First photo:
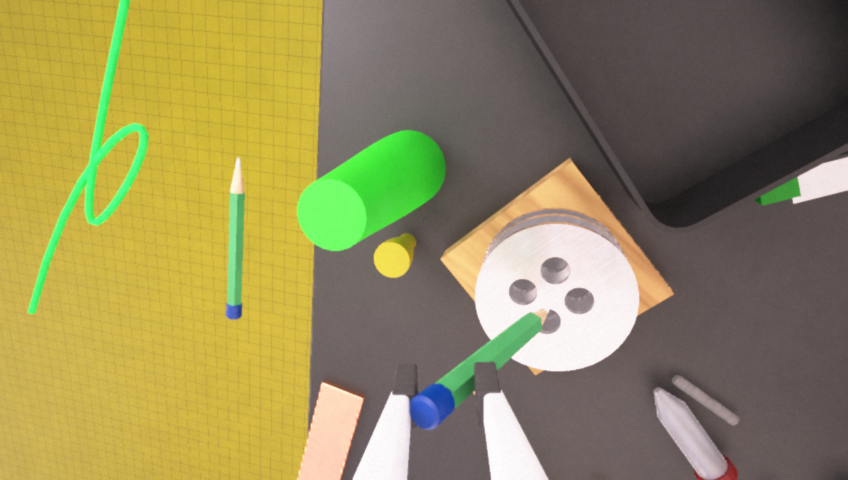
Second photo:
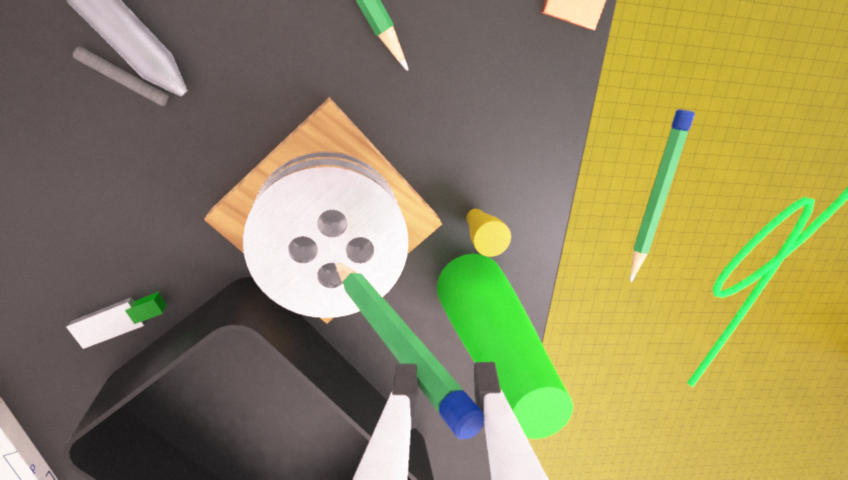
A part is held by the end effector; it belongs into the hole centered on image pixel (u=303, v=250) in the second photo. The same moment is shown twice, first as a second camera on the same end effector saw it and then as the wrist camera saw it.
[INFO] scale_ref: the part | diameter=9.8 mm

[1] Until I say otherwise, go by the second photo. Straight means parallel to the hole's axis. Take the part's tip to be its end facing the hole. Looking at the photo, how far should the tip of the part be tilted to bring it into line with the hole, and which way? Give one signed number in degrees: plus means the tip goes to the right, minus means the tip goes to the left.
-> 20°
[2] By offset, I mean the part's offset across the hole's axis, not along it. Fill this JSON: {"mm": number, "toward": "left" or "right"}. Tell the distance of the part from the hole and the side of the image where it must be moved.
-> {"mm": 14.0, "toward": "left"}
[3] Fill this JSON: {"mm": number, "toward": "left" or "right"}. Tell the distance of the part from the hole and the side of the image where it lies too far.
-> {"mm": 14.0, "toward": "right"}
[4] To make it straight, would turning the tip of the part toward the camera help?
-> No
